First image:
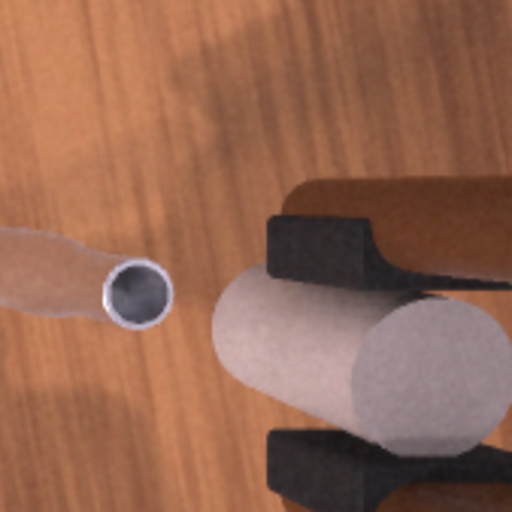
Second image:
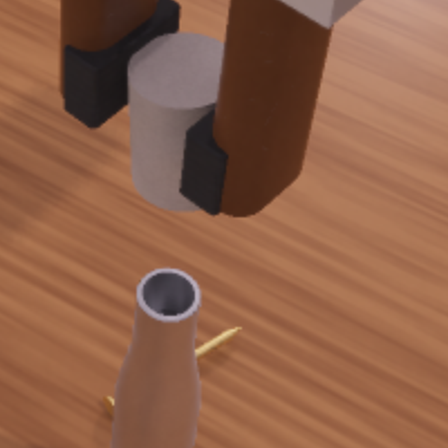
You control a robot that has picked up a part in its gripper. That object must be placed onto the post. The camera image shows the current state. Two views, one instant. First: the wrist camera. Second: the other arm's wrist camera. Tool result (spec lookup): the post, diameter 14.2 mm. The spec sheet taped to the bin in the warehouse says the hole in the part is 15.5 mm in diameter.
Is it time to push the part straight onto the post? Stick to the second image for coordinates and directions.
Not yet. Tilt the part's rear end 4.1 deg right and 3.1 deg toward the camera, pivoting on its leading end. Shift the part 0.7 mm toward the camera. Then slide it straight on.
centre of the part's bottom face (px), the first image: (277, 325)
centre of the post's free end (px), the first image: (139, 294)
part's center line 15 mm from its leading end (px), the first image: (351, 351)
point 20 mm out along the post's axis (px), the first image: (199, 307)
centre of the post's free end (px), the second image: (168, 293)
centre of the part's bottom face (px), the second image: (183, 174)
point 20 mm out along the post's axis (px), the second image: (174, 240)
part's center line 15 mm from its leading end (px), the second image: (183, 120)
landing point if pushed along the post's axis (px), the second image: (170, 291)
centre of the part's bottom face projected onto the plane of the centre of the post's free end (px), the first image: (135, 295)
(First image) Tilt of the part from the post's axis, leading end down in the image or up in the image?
up
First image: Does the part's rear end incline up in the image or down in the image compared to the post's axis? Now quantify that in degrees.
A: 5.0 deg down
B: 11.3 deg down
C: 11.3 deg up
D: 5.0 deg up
A
